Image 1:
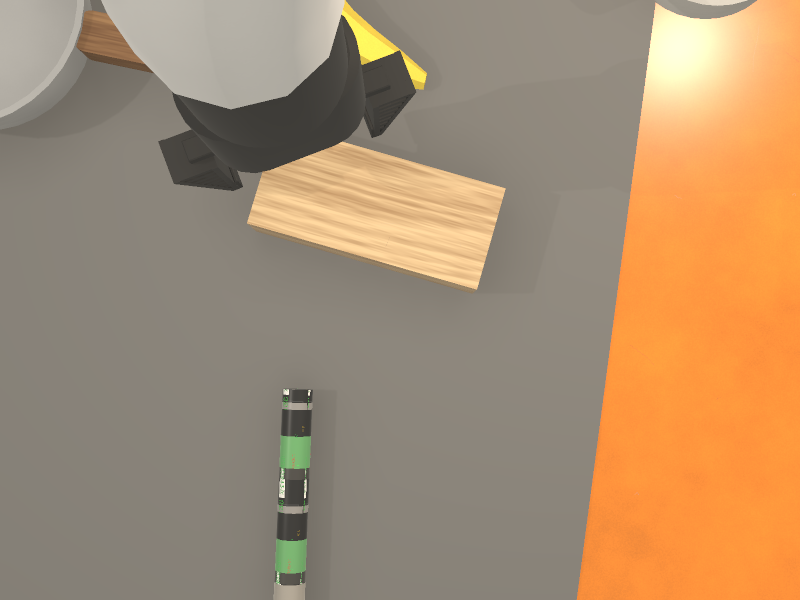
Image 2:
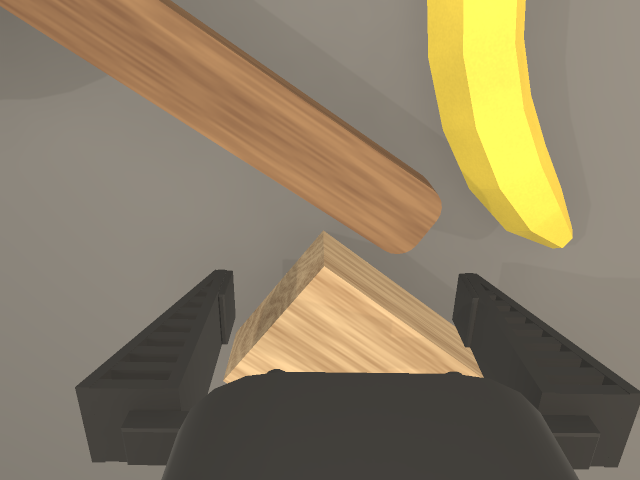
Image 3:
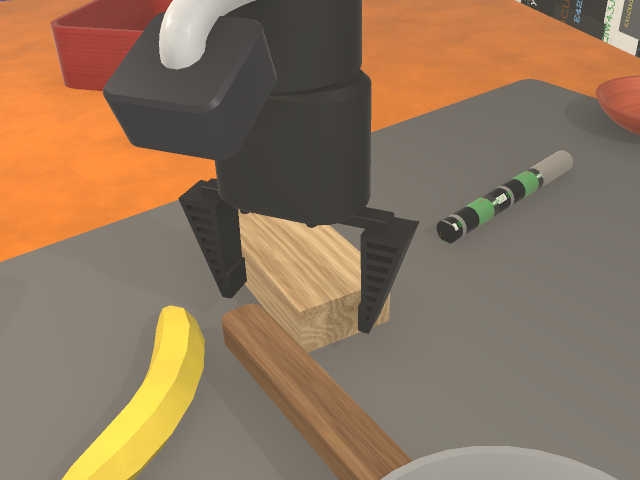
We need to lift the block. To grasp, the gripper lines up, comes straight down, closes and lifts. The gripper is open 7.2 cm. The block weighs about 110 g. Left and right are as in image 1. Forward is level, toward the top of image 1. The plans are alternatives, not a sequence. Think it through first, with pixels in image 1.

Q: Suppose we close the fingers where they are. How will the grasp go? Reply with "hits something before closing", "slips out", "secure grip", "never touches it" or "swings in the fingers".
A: Open fingertips: (237, 171) and (365, 123)
Their height above the table: 2.0 cm
Way in: clear.
The fingers overlap it by 0.8 cm from their tips.
They meet a corner or a slope.
That's too steep for friction to hold.
Answer: slips out

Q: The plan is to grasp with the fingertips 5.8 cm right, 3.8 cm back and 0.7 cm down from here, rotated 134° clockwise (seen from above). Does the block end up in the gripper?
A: Open fingertips: (384, 283) and (438, 160)
Their height above the table: 1.4 cm
Way in: clear.
The fingers overlap it by 1.5 cm from their tips.
Width at the pads: 5.6 cm
Once gripped, the pads press on it about 5° from head-on.
Weight: about 110 g
Center of mass: (377, 210), 2.0 cm horizontally from the middle of where it's gripped
The pads can hold that.
Answer: Yes.

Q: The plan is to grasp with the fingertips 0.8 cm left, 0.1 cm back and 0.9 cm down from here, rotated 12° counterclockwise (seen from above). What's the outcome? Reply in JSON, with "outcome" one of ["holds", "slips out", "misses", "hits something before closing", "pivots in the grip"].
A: Open fingertips: (232, 189) and (345, 117)
Their height above the table: 1.1 cm
Way in: clear.
The fingers overlap it by 1.7 cm from their tips.
They meet a corner or a slope.
That's too steep for friction to hold.
Answer: {"outcome": "slips out"}

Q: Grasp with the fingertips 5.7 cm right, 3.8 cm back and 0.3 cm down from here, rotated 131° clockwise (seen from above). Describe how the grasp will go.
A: Open fingertips: (387, 284) and (433, 156)
Their height above the table: 1.7 cm
Way in: clear.
The fingers overlap it by 1.1 cm from their tips.
Width at the pads: 5.4 cm
Once gripped, the pads press on it head-on.
Weight: about 110 g
Center of mass: (377, 210), 1.9 cm horizontally from the middle of where it's gripped
The pads can hold that.
Answer: It's held firmly, and lifts cleanly.

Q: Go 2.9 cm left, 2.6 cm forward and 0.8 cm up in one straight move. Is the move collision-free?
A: Path of the gripper's tip: (301, 147) to (243, 93)
Height above the table: 2.0 cm to 2.9 cm
After 2.7 cm, a finger hits the pan at (321, 68).
Answer: No.

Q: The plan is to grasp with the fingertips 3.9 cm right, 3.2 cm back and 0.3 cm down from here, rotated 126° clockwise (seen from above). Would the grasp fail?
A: Open fingertips: (358, 274) and (393, 143)
Their height above the table: 1.7 cm
Way in: clear.
The fingers overlap it by 1.1 cm from their tips.
Width at the pads: 5.4 cm
Once gripped, the pads press on it head-on.
Weight: about 110 g
Center of mass: (377, 210), 0.1 cm horizontally from the middle of where it's gripped
The pads can hold that.
Answer: No
